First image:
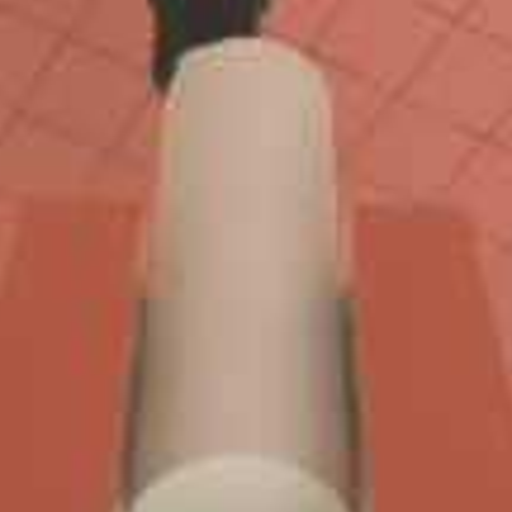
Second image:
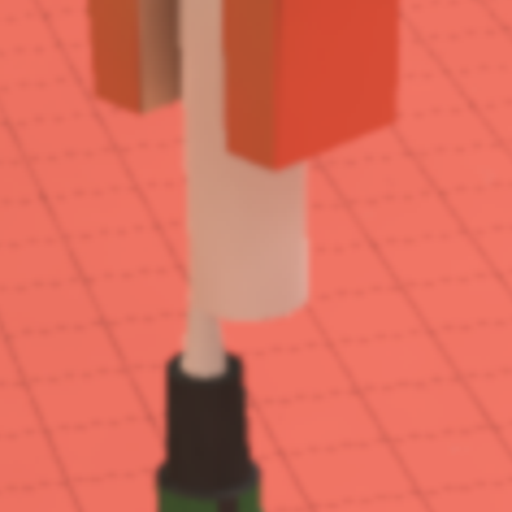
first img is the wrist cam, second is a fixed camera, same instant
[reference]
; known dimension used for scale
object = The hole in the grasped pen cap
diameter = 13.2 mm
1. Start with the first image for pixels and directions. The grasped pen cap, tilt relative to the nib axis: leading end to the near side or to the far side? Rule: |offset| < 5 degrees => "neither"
neither
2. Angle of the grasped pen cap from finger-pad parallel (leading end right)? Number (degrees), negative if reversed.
0
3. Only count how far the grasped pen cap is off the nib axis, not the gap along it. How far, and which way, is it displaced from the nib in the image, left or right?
5 mm right
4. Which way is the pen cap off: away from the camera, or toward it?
toward
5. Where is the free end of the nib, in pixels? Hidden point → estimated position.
[199, 135]
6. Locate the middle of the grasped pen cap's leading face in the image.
[248, 103]
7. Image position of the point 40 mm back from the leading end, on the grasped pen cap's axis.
[242, 437]
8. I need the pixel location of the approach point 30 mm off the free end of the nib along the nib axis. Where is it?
[185, 371]
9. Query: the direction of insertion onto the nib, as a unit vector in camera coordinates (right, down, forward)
[0.02, -0.47, 0.88]
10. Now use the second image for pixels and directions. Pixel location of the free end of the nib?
[202, 295]
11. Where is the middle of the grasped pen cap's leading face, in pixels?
[248, 296]
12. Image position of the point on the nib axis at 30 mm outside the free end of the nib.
[195, 87]
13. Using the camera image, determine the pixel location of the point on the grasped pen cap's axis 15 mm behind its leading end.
[245, 192]
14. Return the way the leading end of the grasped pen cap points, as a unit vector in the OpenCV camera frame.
[0.06, 0.95, 0.32]
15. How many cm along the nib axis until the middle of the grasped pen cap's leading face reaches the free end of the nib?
0.0 cm
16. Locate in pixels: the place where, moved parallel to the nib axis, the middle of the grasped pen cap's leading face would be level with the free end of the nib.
[249, 297]
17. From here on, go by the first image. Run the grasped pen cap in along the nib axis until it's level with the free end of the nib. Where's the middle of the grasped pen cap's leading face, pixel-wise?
[248, 102]
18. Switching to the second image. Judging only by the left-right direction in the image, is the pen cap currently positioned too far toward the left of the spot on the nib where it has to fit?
No
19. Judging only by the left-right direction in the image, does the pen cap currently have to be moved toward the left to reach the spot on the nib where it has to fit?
Yes
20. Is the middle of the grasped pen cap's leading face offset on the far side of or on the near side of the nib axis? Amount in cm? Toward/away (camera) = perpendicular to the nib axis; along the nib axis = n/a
Near side, 0.1 cm
